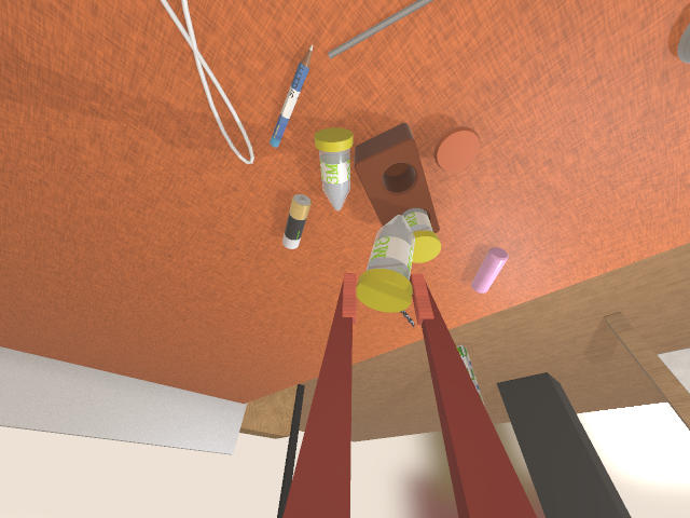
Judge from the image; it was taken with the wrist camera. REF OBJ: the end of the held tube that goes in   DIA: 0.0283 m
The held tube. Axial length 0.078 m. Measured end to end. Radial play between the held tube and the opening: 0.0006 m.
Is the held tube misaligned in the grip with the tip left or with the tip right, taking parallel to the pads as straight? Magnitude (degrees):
Right, 14°
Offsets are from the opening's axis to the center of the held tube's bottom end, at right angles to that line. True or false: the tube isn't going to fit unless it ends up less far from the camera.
True
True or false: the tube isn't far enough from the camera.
False
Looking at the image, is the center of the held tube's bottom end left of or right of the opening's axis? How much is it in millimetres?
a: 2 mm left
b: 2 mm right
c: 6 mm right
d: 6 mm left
d
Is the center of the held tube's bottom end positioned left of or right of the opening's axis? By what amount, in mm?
Left, 6 mm
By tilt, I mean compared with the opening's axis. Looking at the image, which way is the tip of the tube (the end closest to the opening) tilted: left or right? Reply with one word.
right
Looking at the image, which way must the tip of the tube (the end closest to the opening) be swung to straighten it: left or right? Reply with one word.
left
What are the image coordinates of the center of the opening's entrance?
[399, 179]
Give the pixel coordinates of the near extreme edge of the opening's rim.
[395, 164]
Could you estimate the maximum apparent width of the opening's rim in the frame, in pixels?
34 px
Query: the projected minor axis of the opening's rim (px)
29 px
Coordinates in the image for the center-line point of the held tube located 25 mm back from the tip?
[395, 238]
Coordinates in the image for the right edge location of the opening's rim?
[415, 174]
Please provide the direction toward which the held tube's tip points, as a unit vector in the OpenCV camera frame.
[0.28, -0.72, 0.64]
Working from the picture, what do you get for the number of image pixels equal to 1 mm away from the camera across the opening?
1.0
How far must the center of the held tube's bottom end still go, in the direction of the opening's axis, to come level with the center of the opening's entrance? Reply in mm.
45 mm
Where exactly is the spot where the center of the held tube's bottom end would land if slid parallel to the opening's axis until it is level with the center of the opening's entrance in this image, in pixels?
[394, 189]
